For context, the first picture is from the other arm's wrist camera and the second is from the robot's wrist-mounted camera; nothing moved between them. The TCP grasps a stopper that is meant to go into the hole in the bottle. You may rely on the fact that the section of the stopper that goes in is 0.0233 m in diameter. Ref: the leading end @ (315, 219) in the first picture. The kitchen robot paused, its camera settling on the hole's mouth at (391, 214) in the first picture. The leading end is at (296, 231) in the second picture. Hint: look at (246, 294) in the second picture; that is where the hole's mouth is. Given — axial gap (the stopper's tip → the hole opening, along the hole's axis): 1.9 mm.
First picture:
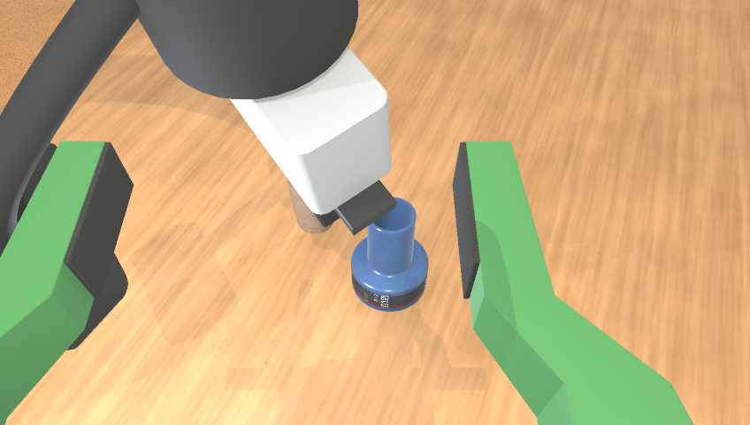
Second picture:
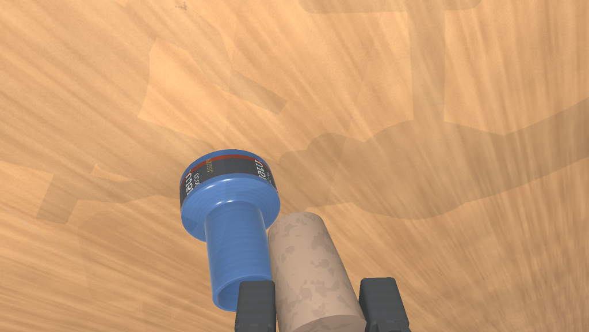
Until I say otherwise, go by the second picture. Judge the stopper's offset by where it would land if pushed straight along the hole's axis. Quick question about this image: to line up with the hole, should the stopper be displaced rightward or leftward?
It should be displaced leftward.
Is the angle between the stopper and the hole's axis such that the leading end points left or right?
right
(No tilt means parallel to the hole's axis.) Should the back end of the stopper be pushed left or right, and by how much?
Right, 2°
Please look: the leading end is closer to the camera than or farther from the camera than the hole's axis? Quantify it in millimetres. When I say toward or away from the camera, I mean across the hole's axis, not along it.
36 mm closer
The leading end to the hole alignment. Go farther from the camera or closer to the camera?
farther
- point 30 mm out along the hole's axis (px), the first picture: (393, 176)
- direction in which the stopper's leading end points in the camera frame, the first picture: [-0.01, 0.63, 0.77]
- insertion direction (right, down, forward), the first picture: [0.00, 0.67, 0.74]
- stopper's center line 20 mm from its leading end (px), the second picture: (309, 281)
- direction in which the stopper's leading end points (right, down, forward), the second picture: [-0.21, -0.66, 0.73]
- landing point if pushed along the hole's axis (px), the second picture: (294, 227)
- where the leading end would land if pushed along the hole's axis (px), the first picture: (315, 221)
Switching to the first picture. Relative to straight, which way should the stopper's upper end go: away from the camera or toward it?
Its upper end should go away from the camera.
